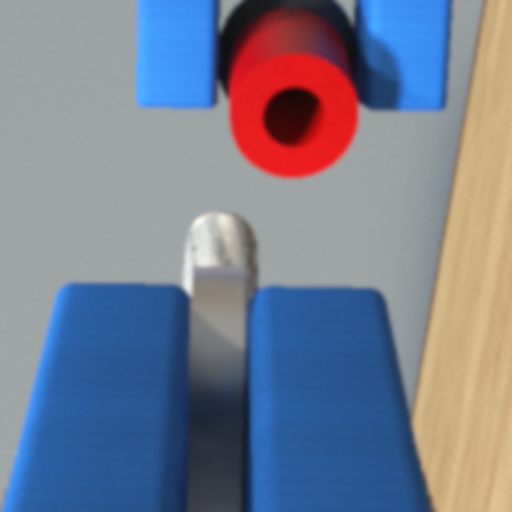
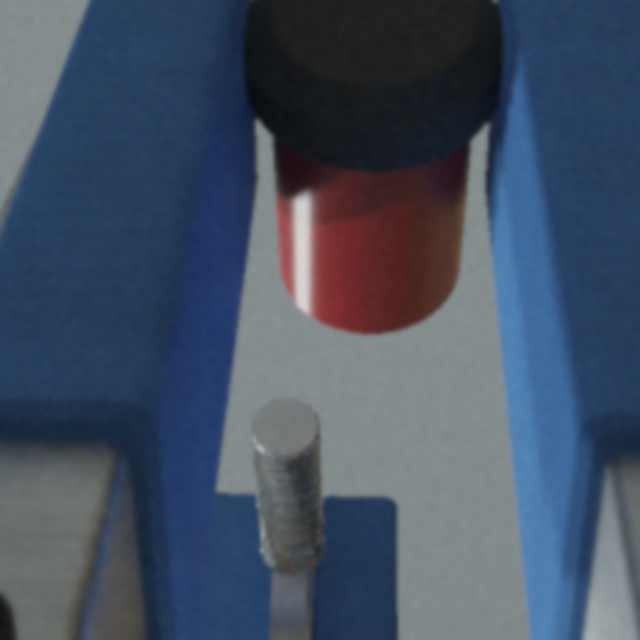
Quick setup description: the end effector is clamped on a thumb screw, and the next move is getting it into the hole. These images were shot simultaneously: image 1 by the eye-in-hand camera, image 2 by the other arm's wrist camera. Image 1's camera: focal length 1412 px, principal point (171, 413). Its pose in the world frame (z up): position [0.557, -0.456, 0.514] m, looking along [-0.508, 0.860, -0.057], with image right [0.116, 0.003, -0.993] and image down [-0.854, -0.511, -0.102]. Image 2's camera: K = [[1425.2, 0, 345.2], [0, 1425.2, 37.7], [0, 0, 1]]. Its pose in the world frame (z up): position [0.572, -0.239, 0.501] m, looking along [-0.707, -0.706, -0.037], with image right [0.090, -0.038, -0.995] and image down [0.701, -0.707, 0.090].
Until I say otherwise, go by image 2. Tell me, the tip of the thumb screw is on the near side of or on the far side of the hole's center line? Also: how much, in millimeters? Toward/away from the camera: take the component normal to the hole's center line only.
Far side, 2.4 mm
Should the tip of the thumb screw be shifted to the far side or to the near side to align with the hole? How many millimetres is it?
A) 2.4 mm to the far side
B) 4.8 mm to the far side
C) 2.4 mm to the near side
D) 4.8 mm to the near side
C
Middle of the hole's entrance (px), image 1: (293, 117)
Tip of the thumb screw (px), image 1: (221, 242)
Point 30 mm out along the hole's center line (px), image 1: (307, 238)
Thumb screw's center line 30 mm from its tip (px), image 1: (218, 427)
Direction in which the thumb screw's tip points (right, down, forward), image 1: [0.04, -0.51, 0.86]
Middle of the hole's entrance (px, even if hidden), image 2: (369, 257)
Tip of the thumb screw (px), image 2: (285, 425)
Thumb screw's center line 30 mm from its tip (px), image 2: (295, 582)
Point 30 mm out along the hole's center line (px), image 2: (366, 469)
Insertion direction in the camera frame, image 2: [0.00, -0.71, -0.70]
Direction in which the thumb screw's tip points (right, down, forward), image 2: [0.00, -0.71, -0.70]
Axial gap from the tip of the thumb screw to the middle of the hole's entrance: 26.6 mm
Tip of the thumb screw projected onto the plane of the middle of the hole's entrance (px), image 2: (273, 232)
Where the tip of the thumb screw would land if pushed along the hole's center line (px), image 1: (224, 135)
